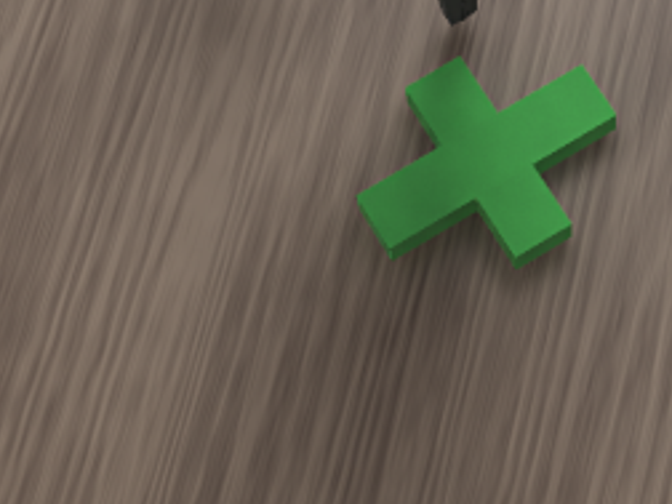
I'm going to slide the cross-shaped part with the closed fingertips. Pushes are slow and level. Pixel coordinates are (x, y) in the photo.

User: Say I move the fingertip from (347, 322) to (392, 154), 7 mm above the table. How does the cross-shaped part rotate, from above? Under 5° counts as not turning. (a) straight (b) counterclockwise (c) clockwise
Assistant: c
